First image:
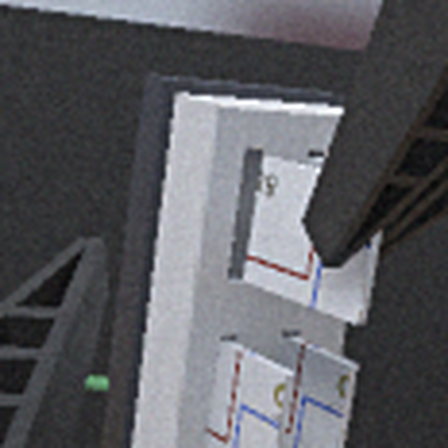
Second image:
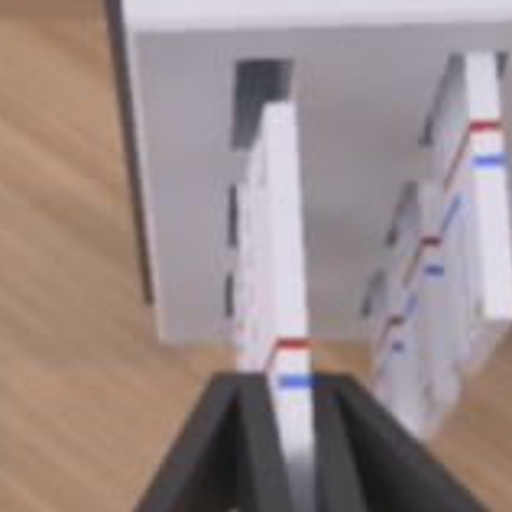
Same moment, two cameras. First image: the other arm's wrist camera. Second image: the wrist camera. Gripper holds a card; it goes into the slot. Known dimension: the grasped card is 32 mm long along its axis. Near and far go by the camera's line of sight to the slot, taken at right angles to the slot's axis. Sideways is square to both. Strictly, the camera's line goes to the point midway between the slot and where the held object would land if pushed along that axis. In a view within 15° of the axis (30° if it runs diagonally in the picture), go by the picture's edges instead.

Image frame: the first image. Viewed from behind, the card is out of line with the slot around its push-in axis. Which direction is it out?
Clockwise

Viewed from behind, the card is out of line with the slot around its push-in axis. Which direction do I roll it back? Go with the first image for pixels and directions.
Counterclockwise

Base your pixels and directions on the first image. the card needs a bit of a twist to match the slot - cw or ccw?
ccw
